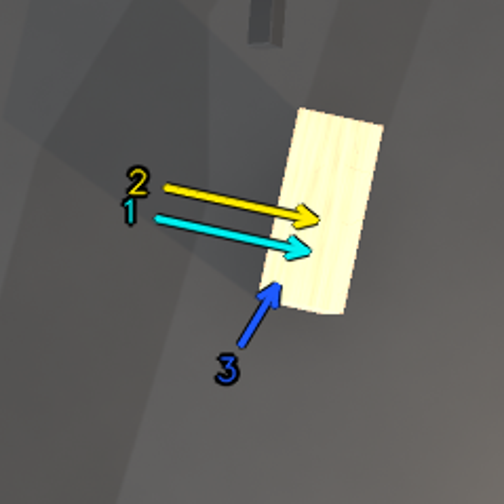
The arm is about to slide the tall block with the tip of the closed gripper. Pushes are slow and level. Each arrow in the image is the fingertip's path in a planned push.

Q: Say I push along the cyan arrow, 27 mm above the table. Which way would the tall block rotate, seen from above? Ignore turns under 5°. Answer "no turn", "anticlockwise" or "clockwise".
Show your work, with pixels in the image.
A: The push goes from (157, 218) to (306, 251).
In the image, it goes mostly right.
The center of mass is at (313, 222). Projected to the push's height, it's at (309, 228).
The push's line passes below the center of mass.
Pushing right, below the center of mass, turns it counterclockwise.
Answer: anticlockwise
